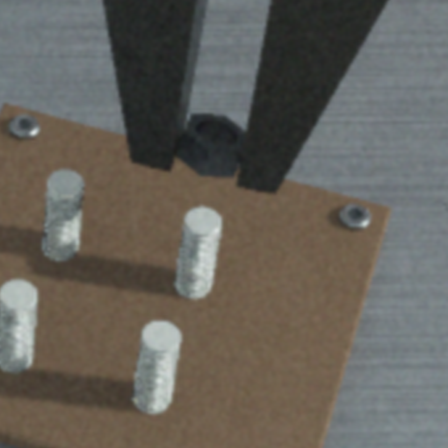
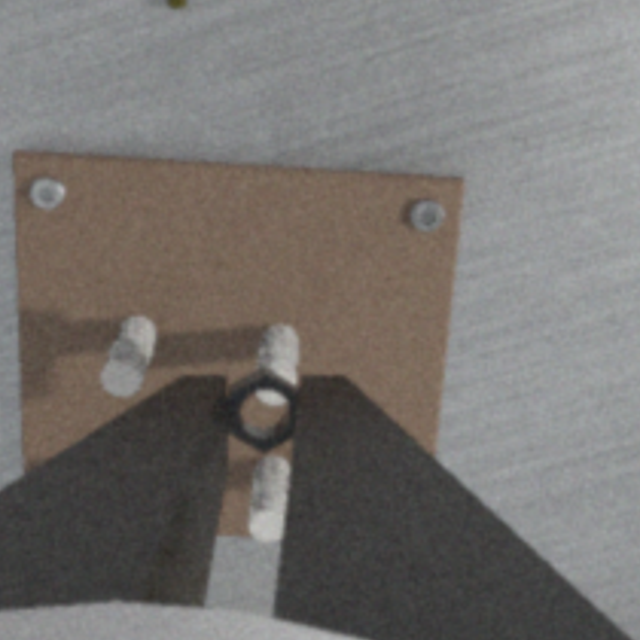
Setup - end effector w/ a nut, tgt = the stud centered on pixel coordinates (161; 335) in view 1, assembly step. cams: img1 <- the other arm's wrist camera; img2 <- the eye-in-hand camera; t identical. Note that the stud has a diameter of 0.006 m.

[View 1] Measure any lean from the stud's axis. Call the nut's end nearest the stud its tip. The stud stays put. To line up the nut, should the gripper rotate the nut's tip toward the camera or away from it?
Rotate the tip 12.7° away from the camera.
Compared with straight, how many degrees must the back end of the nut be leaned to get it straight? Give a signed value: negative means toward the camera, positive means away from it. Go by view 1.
-12.7°
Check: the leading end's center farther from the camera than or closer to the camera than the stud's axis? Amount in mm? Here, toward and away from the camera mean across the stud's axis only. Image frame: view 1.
27.1 mm farther
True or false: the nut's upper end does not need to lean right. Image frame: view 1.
true
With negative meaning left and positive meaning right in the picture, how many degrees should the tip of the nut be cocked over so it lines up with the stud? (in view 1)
8.6°
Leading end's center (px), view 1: (207, 158)
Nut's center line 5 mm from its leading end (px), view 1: (216, 133)
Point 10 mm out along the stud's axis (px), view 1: (167, 294)
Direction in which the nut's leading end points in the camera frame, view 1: [-0.22, 0.76, 0.61]
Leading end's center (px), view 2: (262, 404)
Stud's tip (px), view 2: (267, 526)
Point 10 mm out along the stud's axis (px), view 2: (264, 565)
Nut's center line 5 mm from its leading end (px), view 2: (265, 414)
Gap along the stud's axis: 10.8 mm
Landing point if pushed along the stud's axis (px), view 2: (266, 369)
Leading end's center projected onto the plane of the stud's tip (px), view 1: (200, 204)
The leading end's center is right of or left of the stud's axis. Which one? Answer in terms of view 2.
Left
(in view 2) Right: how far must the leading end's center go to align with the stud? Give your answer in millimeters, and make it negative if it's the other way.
+2.5
